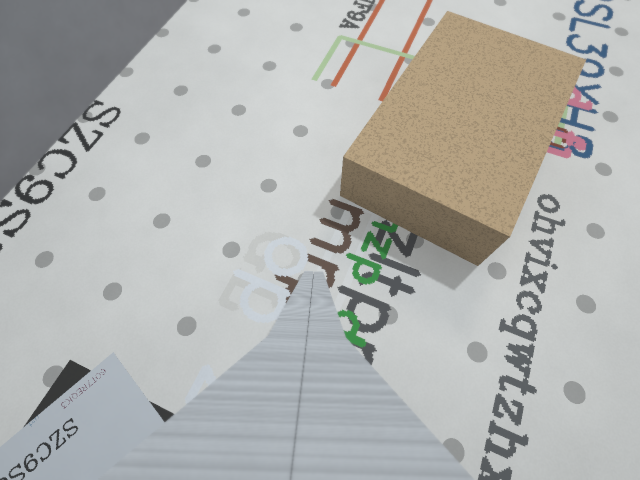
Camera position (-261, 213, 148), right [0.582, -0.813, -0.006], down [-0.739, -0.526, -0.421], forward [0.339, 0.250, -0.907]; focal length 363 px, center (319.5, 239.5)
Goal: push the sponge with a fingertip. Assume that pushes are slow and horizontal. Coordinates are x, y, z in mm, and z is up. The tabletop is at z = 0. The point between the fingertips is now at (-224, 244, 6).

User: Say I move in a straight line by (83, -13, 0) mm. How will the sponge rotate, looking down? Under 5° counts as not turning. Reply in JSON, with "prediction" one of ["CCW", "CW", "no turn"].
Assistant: {"prediction": "no turn"}
